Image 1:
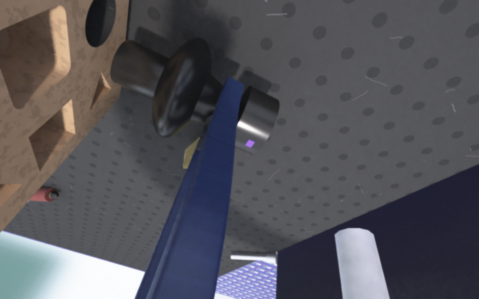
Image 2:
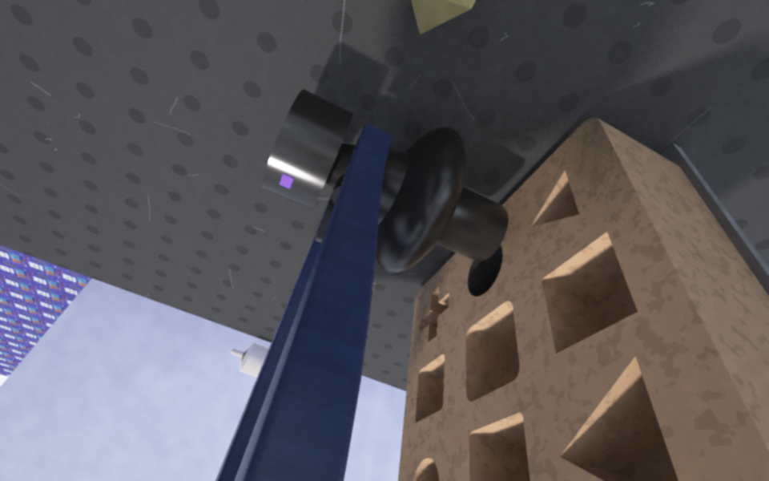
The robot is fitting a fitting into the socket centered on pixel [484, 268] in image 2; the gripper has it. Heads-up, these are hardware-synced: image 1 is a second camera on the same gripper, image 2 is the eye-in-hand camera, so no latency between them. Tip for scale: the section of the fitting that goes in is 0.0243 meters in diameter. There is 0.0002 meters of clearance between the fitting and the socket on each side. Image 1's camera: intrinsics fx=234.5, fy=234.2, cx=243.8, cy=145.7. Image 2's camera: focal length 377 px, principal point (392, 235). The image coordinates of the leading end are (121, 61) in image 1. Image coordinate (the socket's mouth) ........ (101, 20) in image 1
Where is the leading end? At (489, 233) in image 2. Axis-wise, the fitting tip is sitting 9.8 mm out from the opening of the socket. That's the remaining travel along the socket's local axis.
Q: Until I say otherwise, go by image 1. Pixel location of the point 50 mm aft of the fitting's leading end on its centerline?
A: (210, 102)
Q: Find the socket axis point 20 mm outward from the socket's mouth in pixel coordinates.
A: (144, 41)
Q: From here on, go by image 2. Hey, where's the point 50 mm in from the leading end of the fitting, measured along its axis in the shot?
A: (376, 182)
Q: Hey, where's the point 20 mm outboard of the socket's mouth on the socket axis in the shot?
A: (444, 251)
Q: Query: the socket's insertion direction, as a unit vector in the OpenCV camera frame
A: [0.90, 0.38, 0.23]
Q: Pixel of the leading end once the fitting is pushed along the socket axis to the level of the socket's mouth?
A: (510, 243)
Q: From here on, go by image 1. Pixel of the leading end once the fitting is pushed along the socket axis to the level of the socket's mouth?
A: (102, 52)
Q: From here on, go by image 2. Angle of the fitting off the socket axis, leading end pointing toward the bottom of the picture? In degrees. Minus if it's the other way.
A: 0.0
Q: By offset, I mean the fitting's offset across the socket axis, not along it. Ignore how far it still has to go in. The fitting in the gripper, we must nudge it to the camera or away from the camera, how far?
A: Away from the camera, 11 mm.
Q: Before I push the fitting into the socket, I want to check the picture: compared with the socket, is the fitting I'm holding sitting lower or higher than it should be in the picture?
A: higher
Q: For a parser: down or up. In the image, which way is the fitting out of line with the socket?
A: up
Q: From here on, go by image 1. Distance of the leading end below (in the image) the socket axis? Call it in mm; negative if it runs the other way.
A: 14
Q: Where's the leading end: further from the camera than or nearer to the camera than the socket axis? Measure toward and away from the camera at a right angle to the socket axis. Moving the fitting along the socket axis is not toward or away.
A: Further
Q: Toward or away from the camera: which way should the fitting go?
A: Toward the camera
